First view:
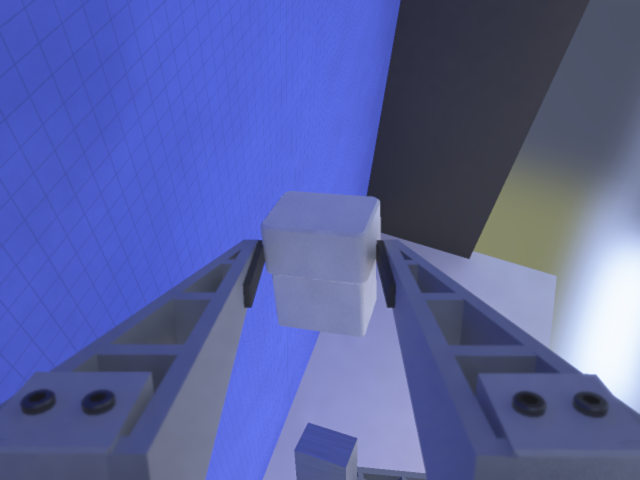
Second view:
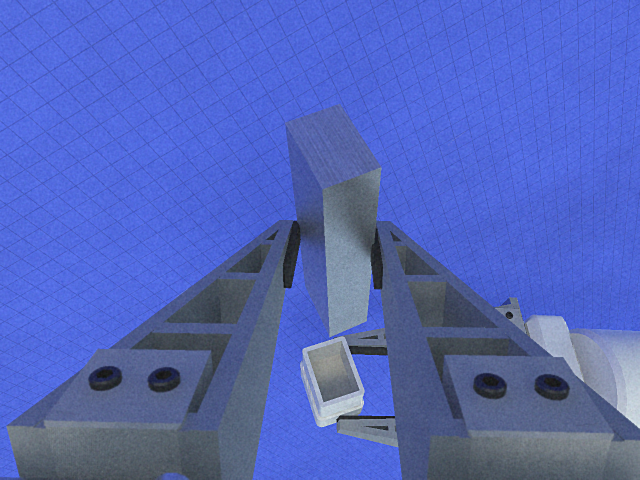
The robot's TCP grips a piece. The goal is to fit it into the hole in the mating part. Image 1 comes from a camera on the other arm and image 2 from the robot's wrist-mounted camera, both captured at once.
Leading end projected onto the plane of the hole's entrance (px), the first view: (314, 309)
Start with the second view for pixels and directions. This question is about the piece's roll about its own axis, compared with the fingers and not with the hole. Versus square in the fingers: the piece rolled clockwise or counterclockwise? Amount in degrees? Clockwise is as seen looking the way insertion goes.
Counterclockwise, 25.5 degrees
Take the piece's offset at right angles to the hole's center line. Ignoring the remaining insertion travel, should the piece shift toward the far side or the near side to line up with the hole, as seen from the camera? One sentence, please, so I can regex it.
It should shift toward the near side.
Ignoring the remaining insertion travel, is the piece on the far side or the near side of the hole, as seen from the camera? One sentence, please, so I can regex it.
It is on the far side.
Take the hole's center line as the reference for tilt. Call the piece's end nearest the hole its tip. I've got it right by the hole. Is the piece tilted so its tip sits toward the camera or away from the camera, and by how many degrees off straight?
Tip toward the camera, 1.8°
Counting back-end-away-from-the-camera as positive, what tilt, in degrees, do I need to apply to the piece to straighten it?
-1.8 degrees
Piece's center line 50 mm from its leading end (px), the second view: (333, 229)
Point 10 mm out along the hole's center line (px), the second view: (333, 364)
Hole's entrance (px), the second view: (332, 370)
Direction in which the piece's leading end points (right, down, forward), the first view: [-0.02, -0.83, -0.55]
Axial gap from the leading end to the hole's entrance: 69 mm
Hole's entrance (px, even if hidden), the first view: (328, 310)
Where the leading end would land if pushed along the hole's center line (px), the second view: (329, 361)
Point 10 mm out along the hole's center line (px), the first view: (329, 333)
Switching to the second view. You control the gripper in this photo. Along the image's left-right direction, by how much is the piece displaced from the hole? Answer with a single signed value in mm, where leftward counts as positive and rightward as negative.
+2 mm
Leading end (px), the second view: (335, 303)
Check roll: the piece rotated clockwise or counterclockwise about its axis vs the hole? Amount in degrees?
Counterclockwise, 5.6 degrees
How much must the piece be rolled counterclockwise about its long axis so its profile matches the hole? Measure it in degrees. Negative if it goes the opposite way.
-5.6
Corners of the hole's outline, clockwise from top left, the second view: (306, 351), (341, 340), (359, 390), (323, 402)
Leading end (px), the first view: (326, 444)
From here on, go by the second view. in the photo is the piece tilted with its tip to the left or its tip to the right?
right
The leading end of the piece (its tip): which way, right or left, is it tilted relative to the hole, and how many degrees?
Right, 2.9°
